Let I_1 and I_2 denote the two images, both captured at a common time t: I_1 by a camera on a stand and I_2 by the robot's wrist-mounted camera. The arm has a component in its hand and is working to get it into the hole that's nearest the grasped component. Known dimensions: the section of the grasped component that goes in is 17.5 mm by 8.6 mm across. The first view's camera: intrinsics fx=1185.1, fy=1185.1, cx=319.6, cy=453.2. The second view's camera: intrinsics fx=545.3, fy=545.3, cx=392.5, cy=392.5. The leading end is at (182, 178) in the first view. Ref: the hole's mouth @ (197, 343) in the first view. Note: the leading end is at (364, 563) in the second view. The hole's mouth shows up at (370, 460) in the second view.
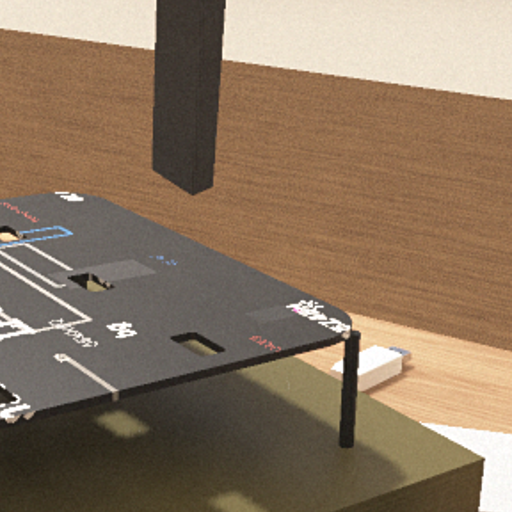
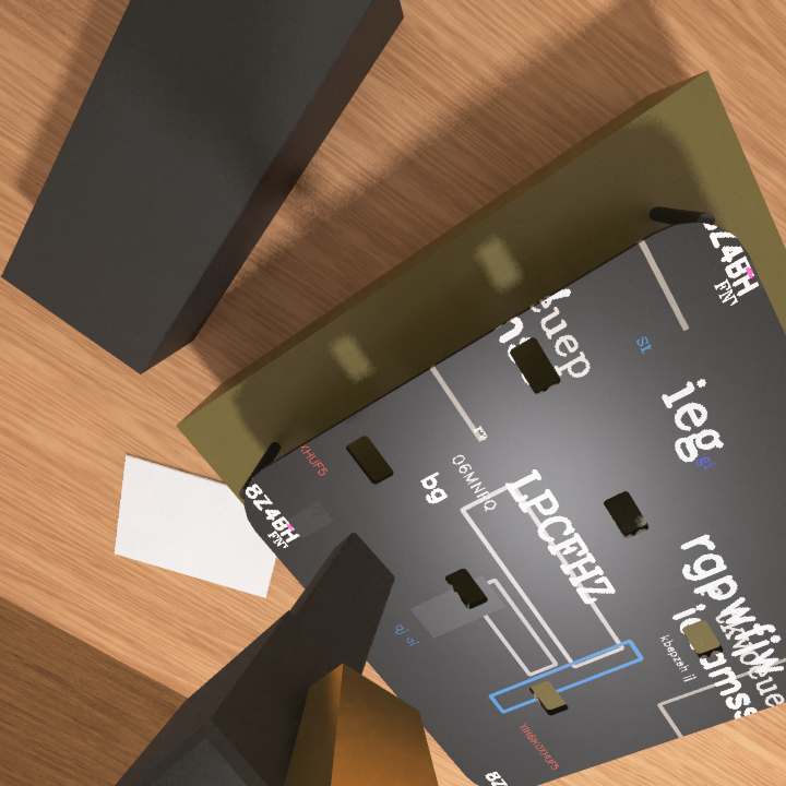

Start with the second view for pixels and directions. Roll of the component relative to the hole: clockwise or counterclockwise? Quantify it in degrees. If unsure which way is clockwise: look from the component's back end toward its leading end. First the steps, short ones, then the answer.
Across its leading end, its midline runs from (344, 541) to (384, 585)
Matched to the hole, that would run from (348, 538) to (380, 588)
So it's rolled about 11° counterclockwise
Answer: 11 degrees counterclockwise
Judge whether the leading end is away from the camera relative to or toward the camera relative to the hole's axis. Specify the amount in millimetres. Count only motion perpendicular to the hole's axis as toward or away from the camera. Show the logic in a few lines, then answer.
The second view: leading end at (364, 563), hole at (370, 460)
The first view: leading end at (182, 178), hole at (197, 343)
Let g be the gap along the axis, d the offset away from the second view's camera, and s the offset to the right in the second view
s ≈ 5.6 mm
In the second view it looks 27.8 mm out along the axis: 0.49 g + 0.87 d - 0.03 s = 27.8
In the first view it looks 46.2 mm out along the axis: 0.93 g + 0.36 d + 0.09 s = 46.2
Solving: g = 46.9 mm, d = 5.7 mm
Answer: 5.7 mm away
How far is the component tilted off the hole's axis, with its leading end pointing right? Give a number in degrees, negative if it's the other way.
+7
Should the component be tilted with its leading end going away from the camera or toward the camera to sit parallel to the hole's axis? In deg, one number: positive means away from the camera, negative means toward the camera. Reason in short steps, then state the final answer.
Leading end at (364, 563)
50 mm back along its center line: (312, 664)
If it were straight, that would be at (329, 733)
The difference has a component of 52.3 px toward the camera
At about 3.76 px/mm, that's 52.3 / 3.76 = 13.9 mm
Its back end leans asin(13.9 / 50) = 16° that way, so its leading end points away from the camera
Answer: -16
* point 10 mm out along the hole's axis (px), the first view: (197, 311)
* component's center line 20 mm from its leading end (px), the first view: (185, 114)
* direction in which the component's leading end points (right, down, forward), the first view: [-0.12, 0.71, 0.69]
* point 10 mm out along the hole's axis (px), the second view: (366, 474)
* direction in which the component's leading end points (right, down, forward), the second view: [0.14, -0.07, 0.99]
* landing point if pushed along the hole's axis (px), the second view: (382, 477)
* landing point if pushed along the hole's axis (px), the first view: (183, 335)
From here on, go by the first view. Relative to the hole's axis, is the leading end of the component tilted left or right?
left
